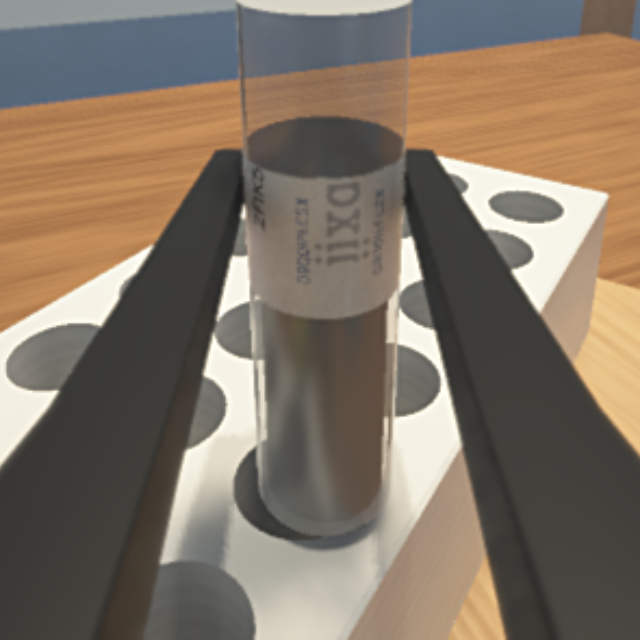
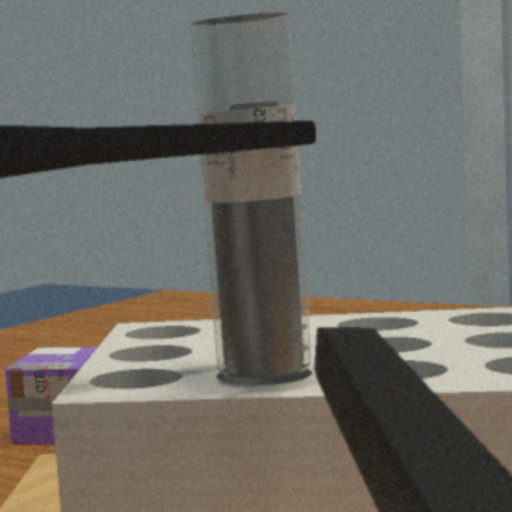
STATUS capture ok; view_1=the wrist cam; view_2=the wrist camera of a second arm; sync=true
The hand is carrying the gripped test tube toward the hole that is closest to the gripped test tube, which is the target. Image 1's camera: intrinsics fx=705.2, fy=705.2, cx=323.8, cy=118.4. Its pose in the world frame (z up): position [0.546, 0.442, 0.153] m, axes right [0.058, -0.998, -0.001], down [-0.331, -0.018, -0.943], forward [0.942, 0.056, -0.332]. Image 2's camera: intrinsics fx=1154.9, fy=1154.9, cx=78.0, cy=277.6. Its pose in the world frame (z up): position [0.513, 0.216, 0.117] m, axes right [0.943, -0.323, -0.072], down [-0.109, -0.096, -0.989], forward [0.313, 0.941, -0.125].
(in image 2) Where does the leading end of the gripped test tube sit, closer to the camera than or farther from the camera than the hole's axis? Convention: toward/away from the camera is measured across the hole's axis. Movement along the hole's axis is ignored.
closer
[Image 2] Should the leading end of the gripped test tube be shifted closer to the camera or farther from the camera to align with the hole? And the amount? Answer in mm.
5 mm farther
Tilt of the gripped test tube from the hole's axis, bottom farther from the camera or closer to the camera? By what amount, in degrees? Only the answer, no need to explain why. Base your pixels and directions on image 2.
1 deg farther
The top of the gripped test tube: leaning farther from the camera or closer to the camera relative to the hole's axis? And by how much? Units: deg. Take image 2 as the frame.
1 deg closer
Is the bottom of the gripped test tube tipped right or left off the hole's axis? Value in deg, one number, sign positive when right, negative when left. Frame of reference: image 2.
1
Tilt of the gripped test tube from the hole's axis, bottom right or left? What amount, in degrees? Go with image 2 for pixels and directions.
1 deg right
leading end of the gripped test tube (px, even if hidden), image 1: (325, 480)
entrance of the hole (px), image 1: (300, 480)
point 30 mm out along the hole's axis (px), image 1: (297, 326)
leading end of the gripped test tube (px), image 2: (264, 368)
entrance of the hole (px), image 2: (263, 374)
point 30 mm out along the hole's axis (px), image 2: (256, 245)
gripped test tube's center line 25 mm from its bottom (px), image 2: (256, 259)
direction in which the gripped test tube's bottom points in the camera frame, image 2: [0.09, 0.99, 0.13]
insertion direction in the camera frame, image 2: [0.07, 0.99, 0.13]
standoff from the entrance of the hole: 2 mm
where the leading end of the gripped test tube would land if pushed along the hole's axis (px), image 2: (264, 378)
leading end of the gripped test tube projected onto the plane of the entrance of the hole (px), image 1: (325, 492)
